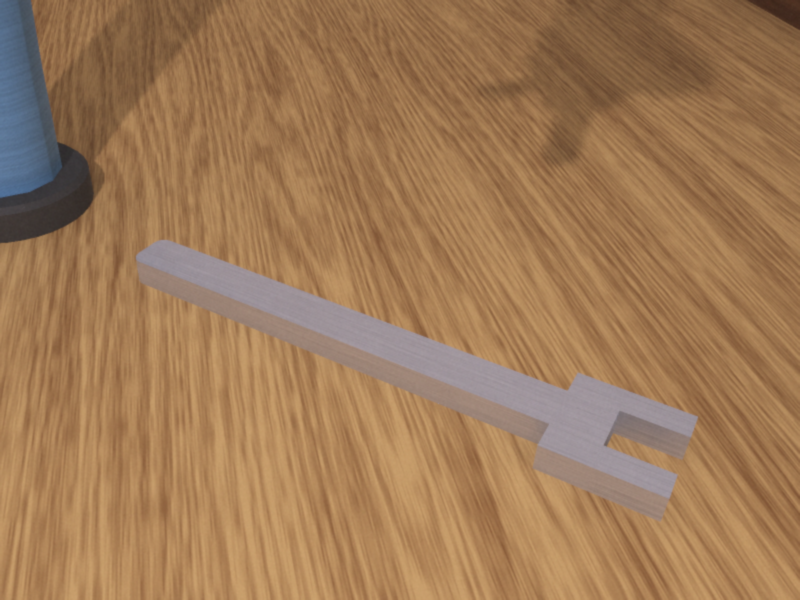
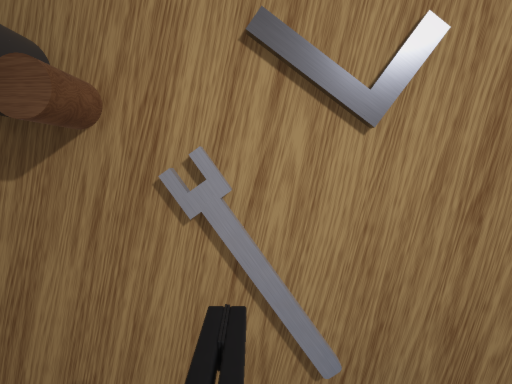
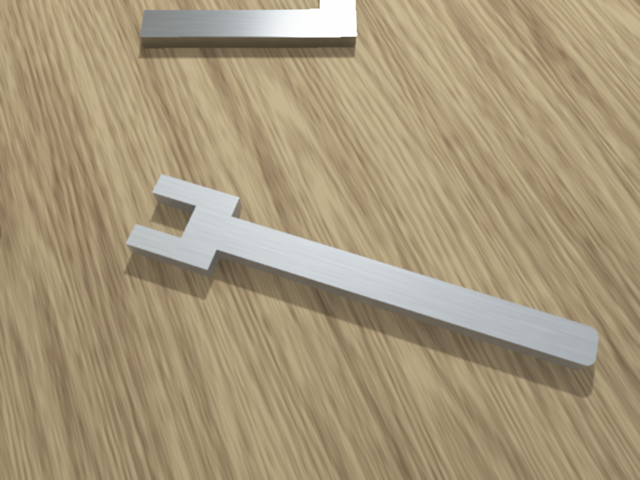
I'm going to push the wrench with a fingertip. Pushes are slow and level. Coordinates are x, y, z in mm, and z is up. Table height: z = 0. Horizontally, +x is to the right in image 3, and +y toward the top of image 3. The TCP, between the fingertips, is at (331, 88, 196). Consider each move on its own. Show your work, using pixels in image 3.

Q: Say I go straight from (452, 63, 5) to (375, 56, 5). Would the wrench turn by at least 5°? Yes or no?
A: Center of mass: (337, 272)
Path: (484, 270) to (357, 281)
Looking along the push, its line passes 7 mm left of the center of mass.
Pushing on the left turns it clockwise.
Answer: Yes

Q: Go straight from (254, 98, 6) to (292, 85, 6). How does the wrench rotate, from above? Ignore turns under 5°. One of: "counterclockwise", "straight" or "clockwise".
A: Center of mass: (337, 272)
Path: (163, 218) to (222, 236)
The line of the push goes through the center of mass.
That leaves almost no lever to turn it.
Answer: straight
